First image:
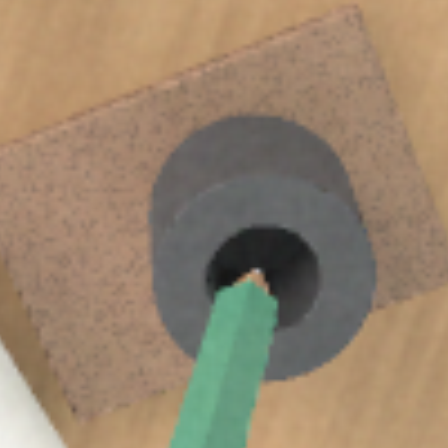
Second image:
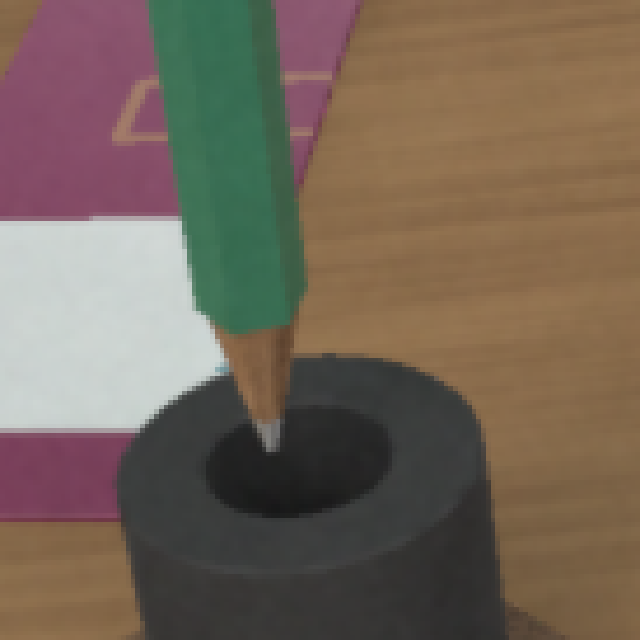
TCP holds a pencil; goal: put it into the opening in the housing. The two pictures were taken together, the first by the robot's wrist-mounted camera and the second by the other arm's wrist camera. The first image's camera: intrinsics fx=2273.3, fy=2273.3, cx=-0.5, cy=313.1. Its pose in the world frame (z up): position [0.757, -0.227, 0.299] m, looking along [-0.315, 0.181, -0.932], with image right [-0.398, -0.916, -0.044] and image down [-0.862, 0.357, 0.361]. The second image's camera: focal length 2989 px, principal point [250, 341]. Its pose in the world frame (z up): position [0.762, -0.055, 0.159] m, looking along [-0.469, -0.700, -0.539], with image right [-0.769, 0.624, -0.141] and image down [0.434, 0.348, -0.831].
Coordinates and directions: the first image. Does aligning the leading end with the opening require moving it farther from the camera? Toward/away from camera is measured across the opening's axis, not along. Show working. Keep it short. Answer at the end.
The first image: leading end at [257, 271], opening at [264, 280]
The second image: leading end at [272, 447], opening at [298, 455]
Let g be the gap along the axis, d the offset away from the first image's camera, and s the offset to the right in the first image
s ≈ -0.7 mm
In the first image it looks -1.3 mm out along the axis: 0.35 g + 0.94 d = -1.3
In the second image it looks 1.0 mm out along the axis: 0.82 g + 0.22 d + 0.53 s = 1.0
Solving: g = 2.3 mm, d = -2.2 mm
Answer: Yes
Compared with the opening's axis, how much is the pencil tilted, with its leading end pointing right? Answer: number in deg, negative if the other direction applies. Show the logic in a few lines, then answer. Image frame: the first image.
Leading end at [257, 271]
50 mm back along its center line: [212, 429]
If it were straight, that would be at [286, 436]
The difference has a component of 71.6 px left
At about 9.67 px/mm, that's 71.6 / 9.67 = 7.4 mm
Its tail end leans asin(7.4 / 50) = 9° that way, so its leading end points right
Answer: 9
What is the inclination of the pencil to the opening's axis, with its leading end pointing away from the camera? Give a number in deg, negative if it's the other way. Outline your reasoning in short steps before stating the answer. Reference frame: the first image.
Leading end at [257, 271]
50 mm back along its center line: [212, 429]
If it were straight, that would be at [286, 436]
The difference has a component of 17.1 px closer to the camera
At about 8.79 px/mm, that's 17.1 / 8.79 = 1.9 mm
Its tail end leans asin(1.9 / 50) = 2° that way, so its leading end points farther from the camera
Answer: 2
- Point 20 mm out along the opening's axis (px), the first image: [275, 340]
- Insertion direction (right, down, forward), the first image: [0.04, -0.36, 0.93]
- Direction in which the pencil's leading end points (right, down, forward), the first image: [0.20, -0.35, 0.92]
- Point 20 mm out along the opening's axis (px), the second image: [261, 228]
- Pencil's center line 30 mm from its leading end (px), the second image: [227, 126]
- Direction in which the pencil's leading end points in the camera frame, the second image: [0.11, 0.74, 0.66]
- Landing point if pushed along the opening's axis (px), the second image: [276, 471]
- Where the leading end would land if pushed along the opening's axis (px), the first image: [256, 265]
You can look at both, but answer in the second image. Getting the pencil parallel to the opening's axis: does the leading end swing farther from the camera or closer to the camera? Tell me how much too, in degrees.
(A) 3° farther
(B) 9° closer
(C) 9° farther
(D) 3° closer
B
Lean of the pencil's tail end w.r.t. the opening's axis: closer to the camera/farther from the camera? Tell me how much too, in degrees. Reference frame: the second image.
Closer, 9°
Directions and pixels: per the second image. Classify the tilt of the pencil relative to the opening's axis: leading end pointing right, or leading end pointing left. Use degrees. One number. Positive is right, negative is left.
-1
